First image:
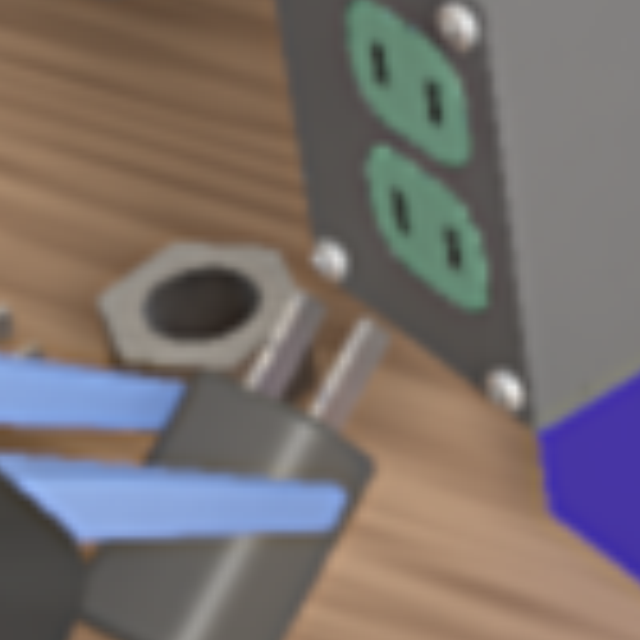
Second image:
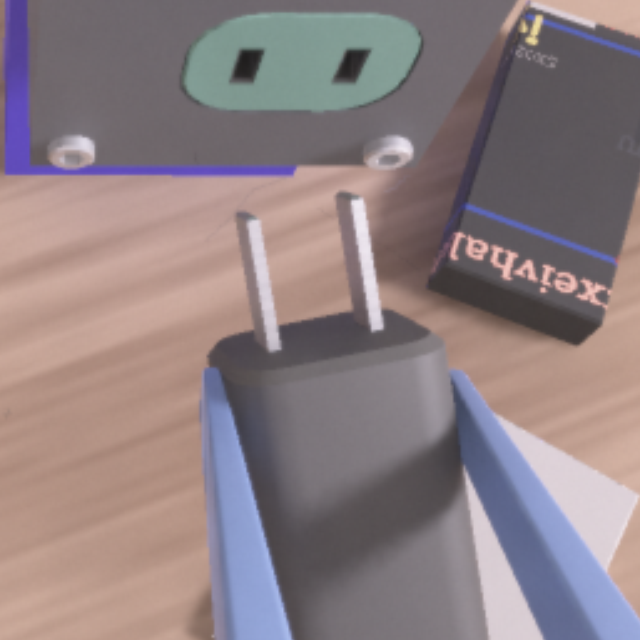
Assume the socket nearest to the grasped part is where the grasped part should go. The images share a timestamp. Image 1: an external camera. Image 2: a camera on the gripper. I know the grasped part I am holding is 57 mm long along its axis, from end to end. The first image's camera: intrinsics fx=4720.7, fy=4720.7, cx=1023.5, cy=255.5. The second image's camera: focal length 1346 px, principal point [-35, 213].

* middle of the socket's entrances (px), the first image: [426, 229]
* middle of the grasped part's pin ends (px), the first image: [346, 312]
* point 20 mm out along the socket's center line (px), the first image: [315, 291]
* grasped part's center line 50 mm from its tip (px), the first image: [177, 617]
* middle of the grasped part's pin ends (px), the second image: [297, 203]
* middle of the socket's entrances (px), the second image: [298, 66]
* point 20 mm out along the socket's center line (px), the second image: [315, 214]
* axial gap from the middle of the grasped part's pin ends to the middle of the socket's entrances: 0.0154 m
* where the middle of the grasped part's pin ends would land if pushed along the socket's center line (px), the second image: [285, 94]
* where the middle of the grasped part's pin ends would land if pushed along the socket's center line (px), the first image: [430, 264]
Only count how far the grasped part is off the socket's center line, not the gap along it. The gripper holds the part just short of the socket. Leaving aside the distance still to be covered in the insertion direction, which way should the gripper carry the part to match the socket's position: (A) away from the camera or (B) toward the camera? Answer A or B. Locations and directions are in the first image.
B
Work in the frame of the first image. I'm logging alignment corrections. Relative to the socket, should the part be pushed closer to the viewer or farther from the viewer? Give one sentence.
It should be pushed closer to the viewer.
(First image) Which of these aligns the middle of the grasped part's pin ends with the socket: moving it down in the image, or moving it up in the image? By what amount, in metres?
up, 0.0047 m
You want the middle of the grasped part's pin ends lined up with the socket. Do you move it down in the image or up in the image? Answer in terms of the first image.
up
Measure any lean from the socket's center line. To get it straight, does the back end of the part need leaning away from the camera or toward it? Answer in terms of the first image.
Toward the camera
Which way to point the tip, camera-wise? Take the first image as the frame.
Away from the camera.
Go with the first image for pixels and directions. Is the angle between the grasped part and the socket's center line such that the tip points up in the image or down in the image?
up
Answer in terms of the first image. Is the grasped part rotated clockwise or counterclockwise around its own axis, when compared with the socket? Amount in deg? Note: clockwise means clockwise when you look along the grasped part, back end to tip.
0°
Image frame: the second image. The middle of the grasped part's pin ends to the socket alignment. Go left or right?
right
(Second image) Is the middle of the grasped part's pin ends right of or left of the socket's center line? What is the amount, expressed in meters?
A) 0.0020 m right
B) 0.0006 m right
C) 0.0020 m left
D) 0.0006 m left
C
